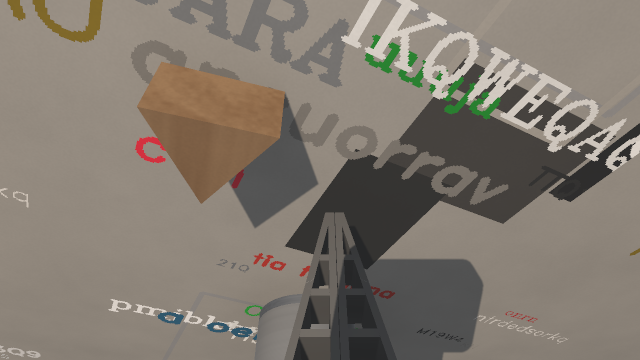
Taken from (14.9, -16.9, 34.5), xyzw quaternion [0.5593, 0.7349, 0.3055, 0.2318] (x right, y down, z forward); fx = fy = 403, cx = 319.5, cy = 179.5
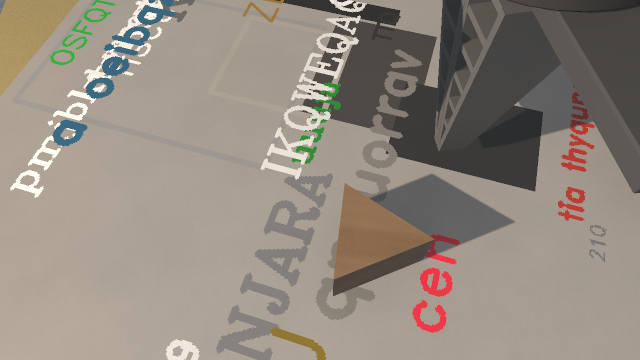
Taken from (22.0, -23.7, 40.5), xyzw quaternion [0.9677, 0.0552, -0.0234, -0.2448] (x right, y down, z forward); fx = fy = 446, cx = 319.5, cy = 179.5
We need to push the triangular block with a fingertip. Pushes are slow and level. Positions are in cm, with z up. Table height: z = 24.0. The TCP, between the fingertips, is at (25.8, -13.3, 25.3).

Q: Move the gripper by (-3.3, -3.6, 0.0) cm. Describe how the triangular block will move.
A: It slides, and turns counterclockwise by about 35° (seen from above).

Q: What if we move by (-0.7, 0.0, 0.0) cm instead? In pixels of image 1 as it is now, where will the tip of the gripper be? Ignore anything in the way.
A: (339, 210)

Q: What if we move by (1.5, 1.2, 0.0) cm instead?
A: (353, 250)

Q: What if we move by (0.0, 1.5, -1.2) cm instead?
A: (369, 204)

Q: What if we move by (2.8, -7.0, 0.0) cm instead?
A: (133, 236)

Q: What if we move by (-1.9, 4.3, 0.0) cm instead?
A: (469, 209)
